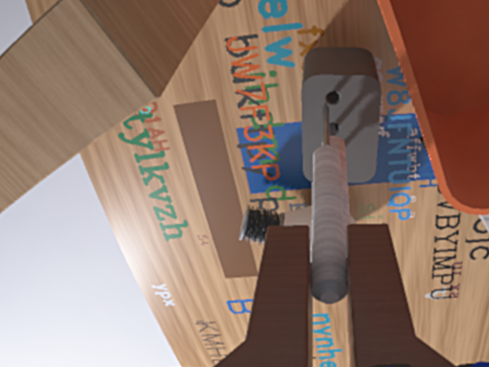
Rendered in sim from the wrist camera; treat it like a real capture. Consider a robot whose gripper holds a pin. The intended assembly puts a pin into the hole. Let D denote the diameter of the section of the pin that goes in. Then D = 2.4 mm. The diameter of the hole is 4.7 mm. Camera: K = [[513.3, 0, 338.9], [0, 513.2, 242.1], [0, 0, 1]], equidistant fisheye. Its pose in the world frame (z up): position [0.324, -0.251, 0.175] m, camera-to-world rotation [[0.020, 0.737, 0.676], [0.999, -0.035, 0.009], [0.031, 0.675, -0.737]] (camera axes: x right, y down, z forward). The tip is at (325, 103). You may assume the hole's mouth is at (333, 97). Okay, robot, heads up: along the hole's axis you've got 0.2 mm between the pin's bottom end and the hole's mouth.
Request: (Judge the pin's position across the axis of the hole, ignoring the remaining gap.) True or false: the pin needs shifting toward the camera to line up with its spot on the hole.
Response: True
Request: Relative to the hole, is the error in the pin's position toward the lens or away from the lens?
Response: Away from the lens
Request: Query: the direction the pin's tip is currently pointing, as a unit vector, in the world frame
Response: [0.00, 0.00, -1.00]
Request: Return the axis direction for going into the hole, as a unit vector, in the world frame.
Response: [0.00, 0.00, -1.00]
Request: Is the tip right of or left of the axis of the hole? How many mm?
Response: Left, 2.7 mm
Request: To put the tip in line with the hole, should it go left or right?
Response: Right
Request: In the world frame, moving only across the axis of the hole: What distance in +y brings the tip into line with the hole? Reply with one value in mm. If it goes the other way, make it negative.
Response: 2.7
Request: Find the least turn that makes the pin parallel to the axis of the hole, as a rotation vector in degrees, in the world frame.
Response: [0, 0, 0]
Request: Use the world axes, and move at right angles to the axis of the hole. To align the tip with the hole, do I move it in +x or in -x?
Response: -x
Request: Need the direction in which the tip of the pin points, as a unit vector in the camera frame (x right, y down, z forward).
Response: [-0.03, -0.68, 0.74]
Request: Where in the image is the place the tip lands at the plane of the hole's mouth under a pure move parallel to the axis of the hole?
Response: (325, 103)
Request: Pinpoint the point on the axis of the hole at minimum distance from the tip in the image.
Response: (333, 98)
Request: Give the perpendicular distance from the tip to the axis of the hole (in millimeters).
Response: 3.3 mm
